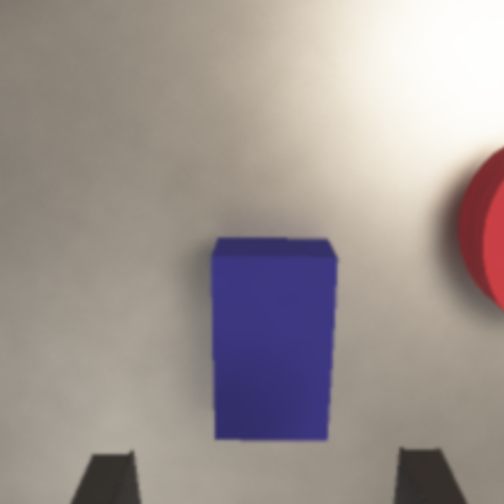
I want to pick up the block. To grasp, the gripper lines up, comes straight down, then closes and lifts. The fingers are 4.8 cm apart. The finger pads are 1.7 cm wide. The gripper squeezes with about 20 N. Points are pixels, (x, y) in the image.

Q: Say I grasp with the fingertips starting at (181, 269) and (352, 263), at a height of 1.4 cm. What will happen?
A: It's held firmly, and lifts cleanly.
